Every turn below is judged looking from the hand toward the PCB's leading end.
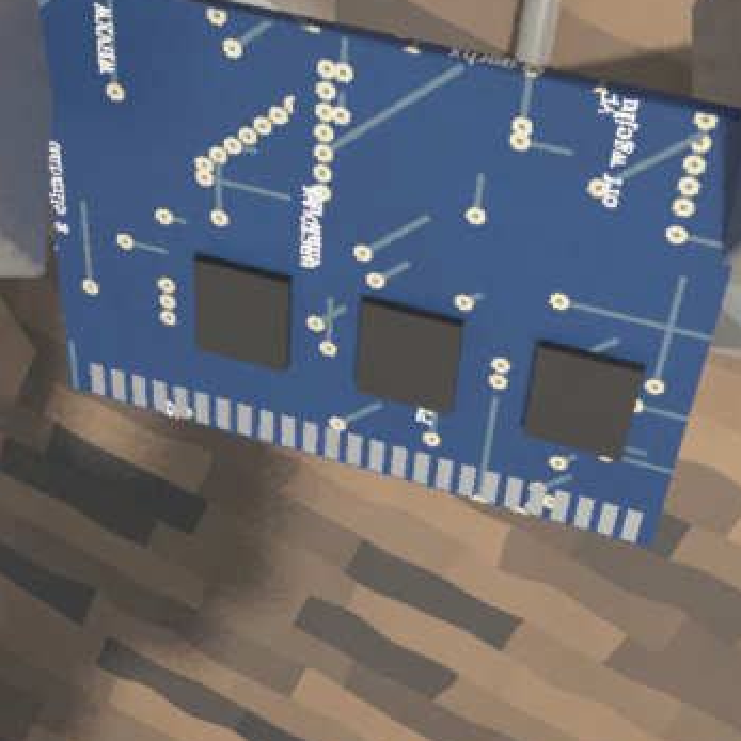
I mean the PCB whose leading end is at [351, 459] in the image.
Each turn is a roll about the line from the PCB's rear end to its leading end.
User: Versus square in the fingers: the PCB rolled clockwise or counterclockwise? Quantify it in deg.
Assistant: 17 degrees clockwise
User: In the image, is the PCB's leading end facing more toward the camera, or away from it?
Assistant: away
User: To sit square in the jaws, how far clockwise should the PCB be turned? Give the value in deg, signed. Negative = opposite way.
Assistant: -17
